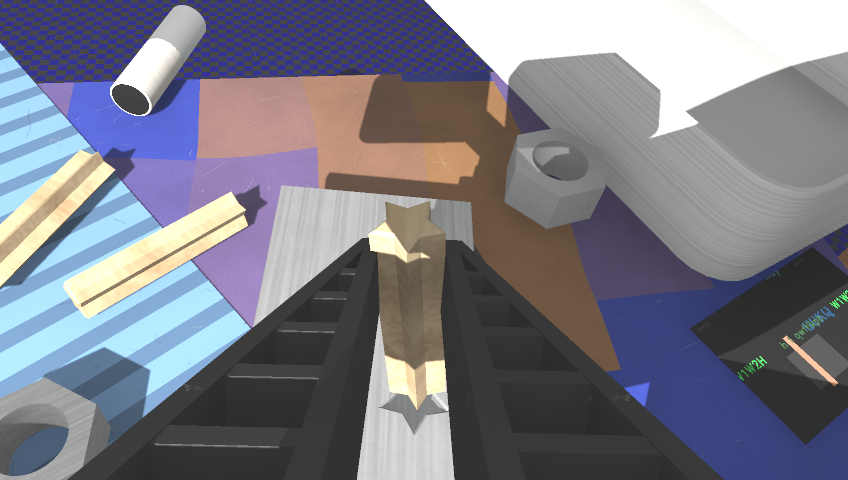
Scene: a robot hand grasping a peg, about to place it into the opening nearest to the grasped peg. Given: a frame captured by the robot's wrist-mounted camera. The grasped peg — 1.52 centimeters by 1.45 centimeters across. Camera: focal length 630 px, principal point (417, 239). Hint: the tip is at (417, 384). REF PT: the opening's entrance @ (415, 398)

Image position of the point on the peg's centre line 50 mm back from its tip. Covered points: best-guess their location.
(410, 273)
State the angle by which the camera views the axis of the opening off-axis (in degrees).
26 deg
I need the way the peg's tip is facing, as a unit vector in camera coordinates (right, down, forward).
[0.03, 0.66, 0.75]
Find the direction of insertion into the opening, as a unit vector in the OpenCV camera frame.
[-0.12, 0.63, 0.77]
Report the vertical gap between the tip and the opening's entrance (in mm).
7.0 mm
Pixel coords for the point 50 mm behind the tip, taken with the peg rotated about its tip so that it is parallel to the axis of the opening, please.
(445, 280)
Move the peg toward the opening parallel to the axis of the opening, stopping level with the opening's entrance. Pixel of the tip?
(414, 395)
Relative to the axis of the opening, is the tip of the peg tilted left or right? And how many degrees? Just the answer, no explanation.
Right, 9 deg
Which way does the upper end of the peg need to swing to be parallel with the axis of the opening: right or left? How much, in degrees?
Right, 9 deg
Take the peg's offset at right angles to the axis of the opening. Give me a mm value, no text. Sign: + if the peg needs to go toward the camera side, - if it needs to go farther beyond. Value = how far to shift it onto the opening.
0.7
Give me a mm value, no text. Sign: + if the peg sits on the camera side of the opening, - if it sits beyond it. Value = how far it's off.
-0.7
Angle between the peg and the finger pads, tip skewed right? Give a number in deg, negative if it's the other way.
3
